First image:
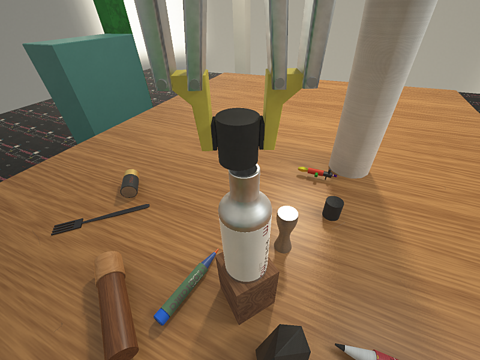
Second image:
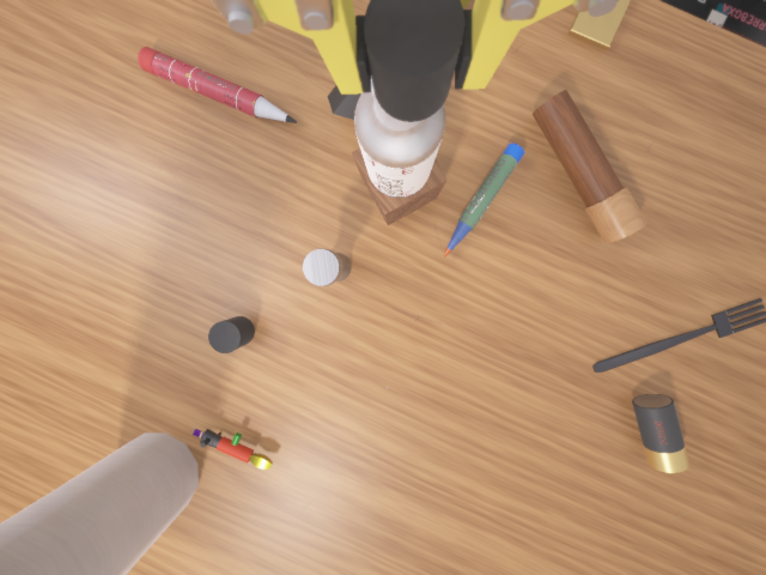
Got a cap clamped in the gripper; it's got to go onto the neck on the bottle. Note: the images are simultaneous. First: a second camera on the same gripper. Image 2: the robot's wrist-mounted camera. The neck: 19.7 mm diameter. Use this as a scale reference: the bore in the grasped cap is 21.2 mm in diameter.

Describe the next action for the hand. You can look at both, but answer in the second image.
Move the cap 3.6 mm left and 3.5 mm farther from the camera. Then slide it straight on.
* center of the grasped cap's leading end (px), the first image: x=238, y=159
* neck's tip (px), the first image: x=244, y=168
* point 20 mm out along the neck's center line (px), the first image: x=243, y=139
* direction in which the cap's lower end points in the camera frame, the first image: [0.01, 0.78, 0.62]
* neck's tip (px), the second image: x=400, y=77
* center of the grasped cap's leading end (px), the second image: x=411, y=83
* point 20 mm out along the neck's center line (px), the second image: x=401, y=40
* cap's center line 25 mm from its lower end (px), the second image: x=413, y=33
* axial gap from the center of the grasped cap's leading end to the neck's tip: 4.0 mm
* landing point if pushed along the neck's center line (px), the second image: x=411, y=89
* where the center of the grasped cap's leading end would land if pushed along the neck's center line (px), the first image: x=238, y=165

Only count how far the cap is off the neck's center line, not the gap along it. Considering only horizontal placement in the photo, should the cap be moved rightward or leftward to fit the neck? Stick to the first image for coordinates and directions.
It should be moved rightward.
